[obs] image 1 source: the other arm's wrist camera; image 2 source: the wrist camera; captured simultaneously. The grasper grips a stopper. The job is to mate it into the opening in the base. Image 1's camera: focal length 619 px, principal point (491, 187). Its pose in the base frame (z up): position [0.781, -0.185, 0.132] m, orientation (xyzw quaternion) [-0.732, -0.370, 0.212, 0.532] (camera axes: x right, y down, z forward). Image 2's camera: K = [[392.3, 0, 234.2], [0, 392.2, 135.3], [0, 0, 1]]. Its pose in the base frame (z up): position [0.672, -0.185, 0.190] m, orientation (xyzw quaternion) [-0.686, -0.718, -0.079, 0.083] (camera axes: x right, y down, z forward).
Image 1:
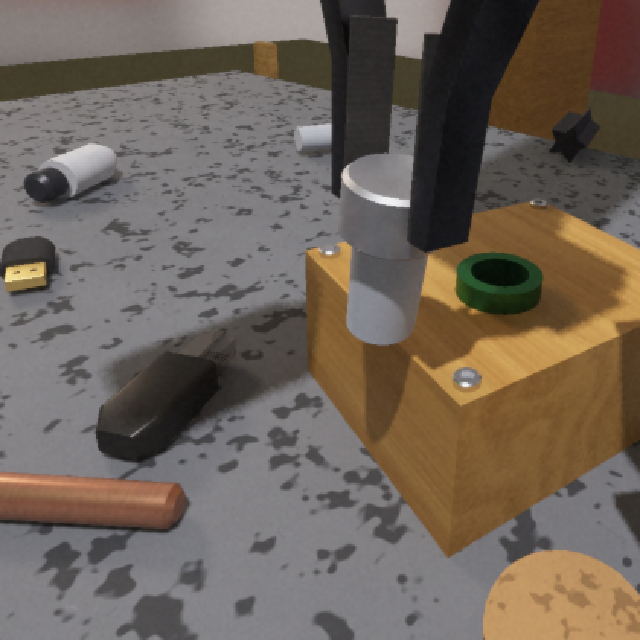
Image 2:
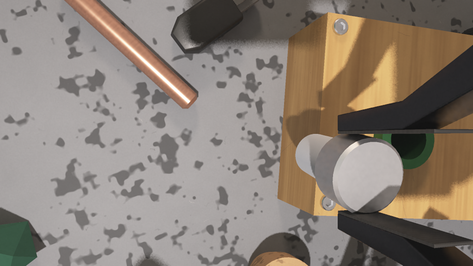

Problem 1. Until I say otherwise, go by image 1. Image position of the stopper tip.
(381, 322)

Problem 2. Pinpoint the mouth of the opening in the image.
(500, 272)

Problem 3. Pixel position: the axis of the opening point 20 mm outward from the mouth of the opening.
(506, 206)

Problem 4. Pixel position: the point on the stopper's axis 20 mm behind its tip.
(390, 248)

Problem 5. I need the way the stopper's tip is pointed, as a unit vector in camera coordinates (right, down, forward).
[-0.18, 0.88, 0.43]

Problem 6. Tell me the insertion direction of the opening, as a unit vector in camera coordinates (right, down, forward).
[-0.08, 0.93, 0.35]

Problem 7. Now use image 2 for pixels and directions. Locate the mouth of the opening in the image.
(408, 139)

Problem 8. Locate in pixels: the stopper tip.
(314, 153)

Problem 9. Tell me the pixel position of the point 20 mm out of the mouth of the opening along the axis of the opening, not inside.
(445, 139)

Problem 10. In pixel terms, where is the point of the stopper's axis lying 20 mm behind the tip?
(340, 164)

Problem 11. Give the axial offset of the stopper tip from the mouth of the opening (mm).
2.2

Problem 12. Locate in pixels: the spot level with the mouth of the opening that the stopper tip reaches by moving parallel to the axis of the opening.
(311, 153)

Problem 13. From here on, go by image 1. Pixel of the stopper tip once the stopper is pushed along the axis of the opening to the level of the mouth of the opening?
(380, 330)

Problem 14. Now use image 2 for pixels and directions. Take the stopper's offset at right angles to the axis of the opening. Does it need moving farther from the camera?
Yes.

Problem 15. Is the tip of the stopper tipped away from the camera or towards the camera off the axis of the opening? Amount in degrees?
1° towards

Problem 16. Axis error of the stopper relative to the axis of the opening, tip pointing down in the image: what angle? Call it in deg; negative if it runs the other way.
-8

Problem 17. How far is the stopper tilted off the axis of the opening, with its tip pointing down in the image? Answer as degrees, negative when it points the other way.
-8

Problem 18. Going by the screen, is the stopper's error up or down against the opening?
The error is down on the screen.

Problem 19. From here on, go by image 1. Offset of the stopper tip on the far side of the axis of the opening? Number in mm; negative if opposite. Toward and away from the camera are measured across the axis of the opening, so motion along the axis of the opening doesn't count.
-31.7
